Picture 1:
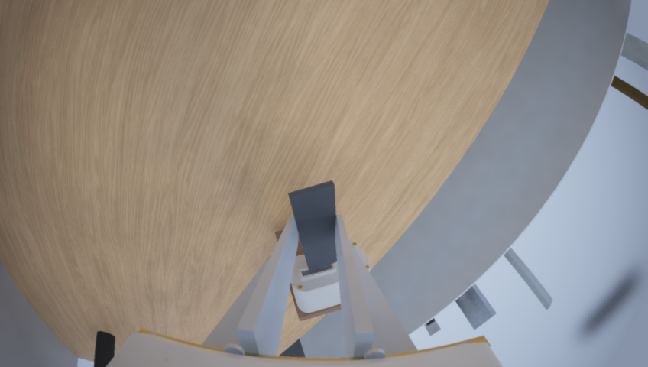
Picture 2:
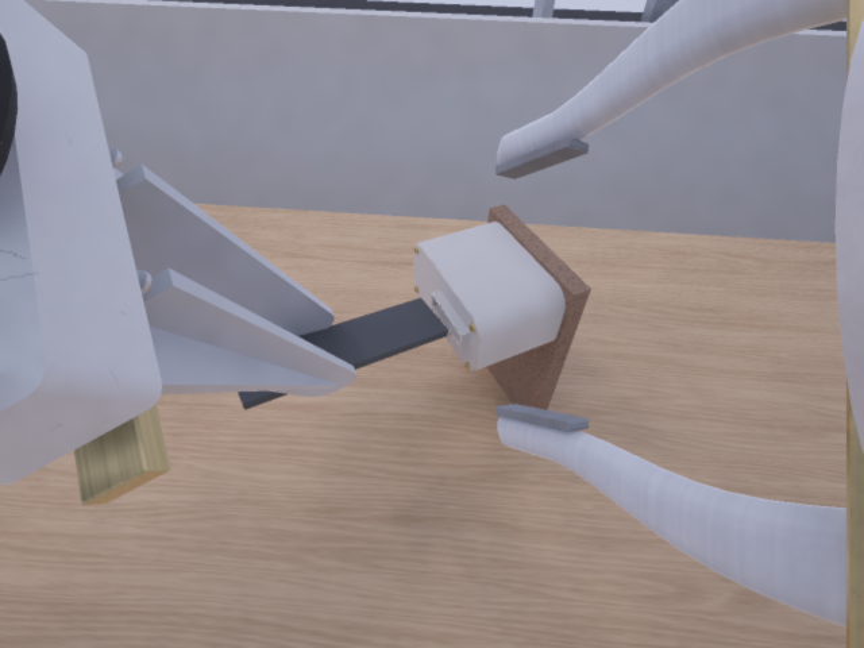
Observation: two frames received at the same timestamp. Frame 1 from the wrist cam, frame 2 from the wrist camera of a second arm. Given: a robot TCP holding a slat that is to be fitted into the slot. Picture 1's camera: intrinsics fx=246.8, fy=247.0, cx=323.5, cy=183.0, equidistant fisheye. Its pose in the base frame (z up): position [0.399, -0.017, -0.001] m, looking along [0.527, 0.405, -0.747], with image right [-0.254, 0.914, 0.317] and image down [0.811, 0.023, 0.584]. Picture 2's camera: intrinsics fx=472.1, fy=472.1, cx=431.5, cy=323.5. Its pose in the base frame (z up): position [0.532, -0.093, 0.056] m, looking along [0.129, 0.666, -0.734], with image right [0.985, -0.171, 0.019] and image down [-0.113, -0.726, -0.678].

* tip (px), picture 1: (322, 264)
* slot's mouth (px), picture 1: (316, 269)
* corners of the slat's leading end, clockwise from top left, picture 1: (307, 267), (336, 257), (337, 261), (309, 271)
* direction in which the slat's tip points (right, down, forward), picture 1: [0.06, 0.69, 0.72]
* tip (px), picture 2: (434, 316)
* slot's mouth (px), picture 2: (445, 320)
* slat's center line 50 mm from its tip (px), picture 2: (340, 347)
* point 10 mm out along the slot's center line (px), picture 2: (426, 326)
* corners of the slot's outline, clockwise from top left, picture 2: (433, 298), (458, 335), (457, 342), (432, 306)
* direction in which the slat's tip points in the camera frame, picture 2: [0.85, -0.29, 0.44]
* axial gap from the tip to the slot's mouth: 3.1 mm
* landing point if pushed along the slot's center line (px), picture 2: (439, 314)
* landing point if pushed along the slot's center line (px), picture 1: (322, 266)

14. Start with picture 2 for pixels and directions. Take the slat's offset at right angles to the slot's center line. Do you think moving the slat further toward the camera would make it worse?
No

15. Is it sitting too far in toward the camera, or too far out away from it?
Too far out away from it

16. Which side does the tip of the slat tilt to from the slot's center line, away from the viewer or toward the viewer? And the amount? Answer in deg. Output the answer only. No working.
away, 8°

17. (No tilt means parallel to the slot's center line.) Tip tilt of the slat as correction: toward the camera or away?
As correction, the tip should be tilted 8° toward the camera.

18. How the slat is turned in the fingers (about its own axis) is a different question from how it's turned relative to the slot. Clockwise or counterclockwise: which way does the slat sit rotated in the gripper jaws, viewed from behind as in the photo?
Counterclockwise

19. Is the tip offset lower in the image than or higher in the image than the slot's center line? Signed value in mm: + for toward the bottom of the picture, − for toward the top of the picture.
-3.5
